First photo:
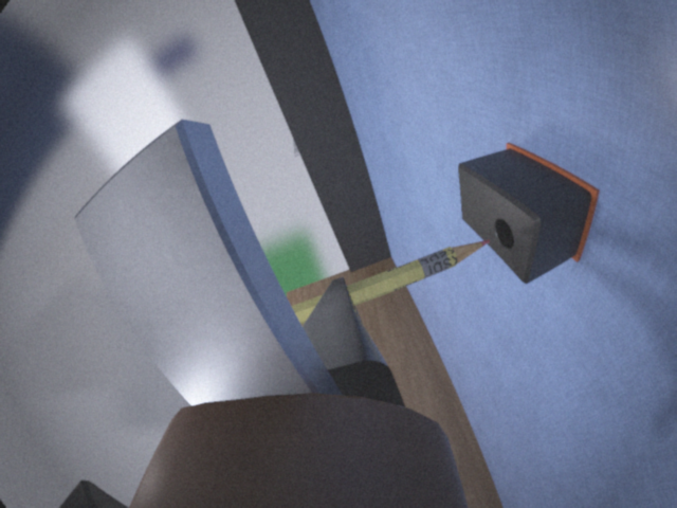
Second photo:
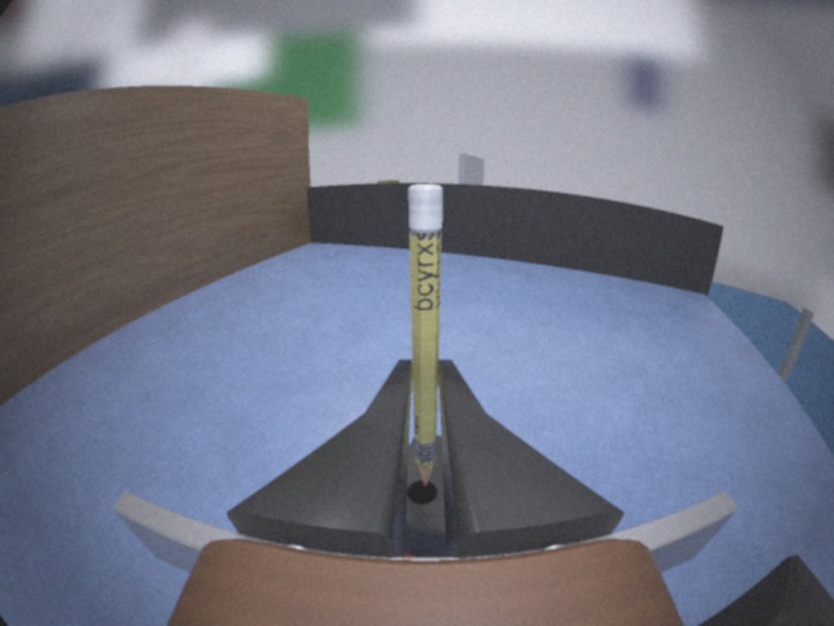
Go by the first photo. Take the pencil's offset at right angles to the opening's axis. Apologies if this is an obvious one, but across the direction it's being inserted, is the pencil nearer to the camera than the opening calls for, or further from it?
nearer
